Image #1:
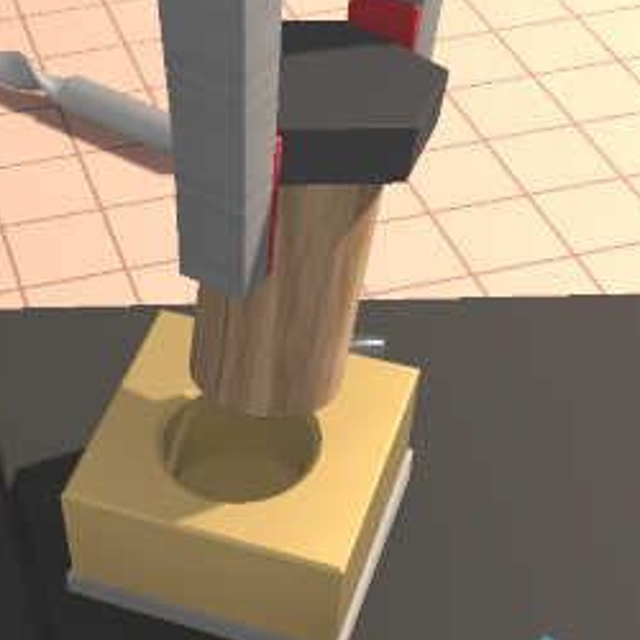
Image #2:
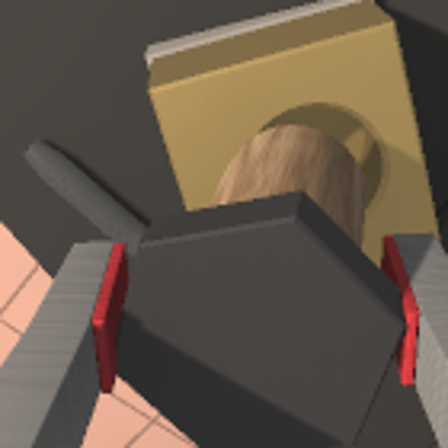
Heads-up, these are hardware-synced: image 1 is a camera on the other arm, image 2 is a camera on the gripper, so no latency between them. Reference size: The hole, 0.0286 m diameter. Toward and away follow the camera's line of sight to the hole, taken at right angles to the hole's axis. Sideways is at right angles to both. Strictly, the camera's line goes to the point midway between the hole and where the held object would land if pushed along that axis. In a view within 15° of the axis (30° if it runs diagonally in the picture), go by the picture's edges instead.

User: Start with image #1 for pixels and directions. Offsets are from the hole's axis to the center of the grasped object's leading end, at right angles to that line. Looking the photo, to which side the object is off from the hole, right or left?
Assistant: Right

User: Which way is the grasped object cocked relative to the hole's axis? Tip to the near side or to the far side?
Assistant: near side

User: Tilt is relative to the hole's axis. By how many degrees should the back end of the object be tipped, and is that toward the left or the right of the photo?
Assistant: 7°, toward the left.

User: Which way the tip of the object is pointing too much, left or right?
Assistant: It points too much to the left.

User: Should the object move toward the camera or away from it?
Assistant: toward

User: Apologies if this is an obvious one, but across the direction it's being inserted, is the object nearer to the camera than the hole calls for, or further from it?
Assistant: further
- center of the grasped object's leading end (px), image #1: [263, 380]
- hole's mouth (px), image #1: [237, 438]
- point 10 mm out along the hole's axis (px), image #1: [237, 402]
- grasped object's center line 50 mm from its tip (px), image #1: [306, 119]
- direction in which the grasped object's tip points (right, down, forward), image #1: [-0.05, 0.72, 0.69]
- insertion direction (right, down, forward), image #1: [0.08, 0.58, 0.81]
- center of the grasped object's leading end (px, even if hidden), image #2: [295, 189]
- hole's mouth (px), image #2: [316, 174]
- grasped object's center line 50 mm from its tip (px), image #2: [259, 321]
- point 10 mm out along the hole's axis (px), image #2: [324, 193]
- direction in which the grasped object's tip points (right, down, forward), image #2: [0.18, -0.32, 0.93]
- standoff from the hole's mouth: 11.4 mm
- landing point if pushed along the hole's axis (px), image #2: [288, 168]
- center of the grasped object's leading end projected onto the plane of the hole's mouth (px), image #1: [262, 421]
